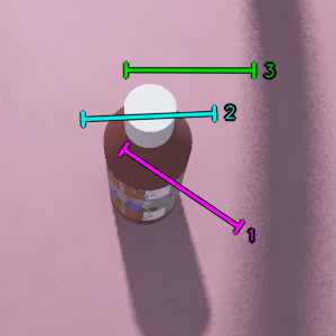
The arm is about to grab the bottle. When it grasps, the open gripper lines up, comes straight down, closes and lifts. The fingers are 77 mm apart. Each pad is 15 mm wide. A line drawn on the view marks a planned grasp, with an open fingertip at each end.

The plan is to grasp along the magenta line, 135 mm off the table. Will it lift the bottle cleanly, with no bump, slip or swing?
No
